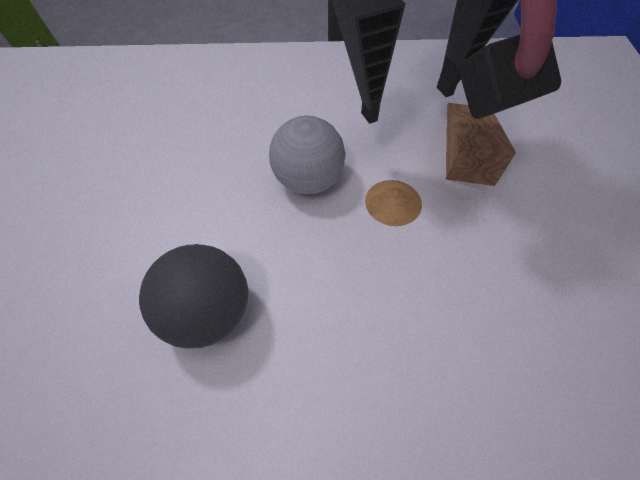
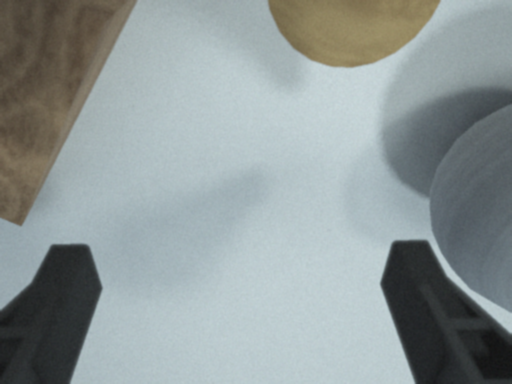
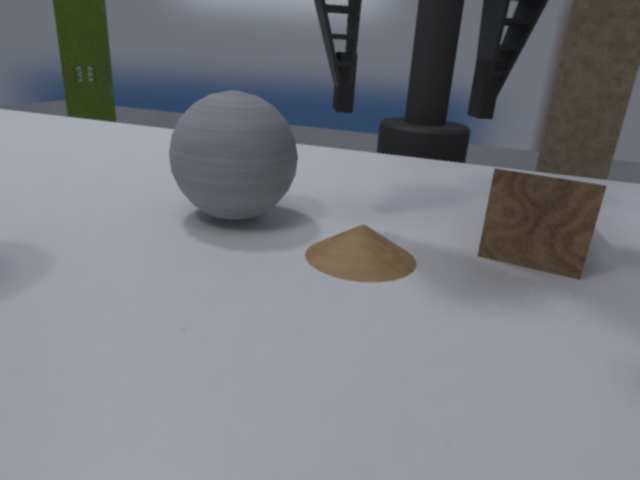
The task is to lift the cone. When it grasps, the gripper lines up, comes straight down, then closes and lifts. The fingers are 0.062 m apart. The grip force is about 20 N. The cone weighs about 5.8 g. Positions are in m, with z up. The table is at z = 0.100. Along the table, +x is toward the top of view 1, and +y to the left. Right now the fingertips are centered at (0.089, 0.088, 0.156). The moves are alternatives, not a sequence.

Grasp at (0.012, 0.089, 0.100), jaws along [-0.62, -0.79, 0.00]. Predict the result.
A finger hits the cone on the way in.

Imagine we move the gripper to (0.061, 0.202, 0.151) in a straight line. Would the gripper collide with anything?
Yes

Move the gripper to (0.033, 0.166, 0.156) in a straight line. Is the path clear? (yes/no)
no
